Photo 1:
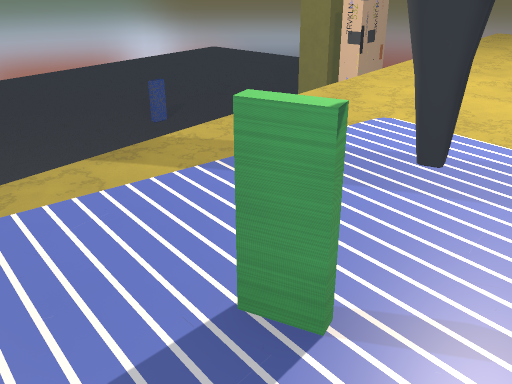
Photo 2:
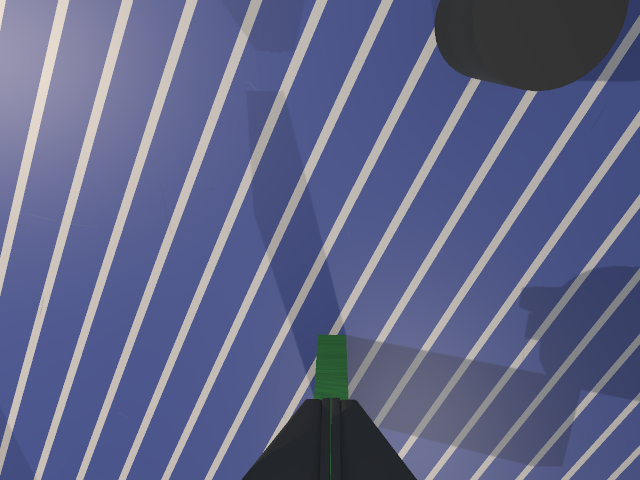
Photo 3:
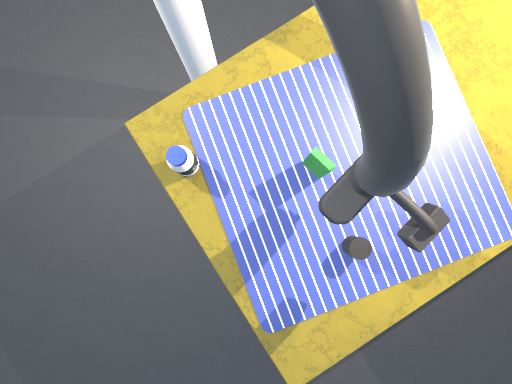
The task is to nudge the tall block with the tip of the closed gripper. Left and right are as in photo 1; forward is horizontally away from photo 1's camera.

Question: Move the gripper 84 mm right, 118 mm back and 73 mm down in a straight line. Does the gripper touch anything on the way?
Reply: Yes.
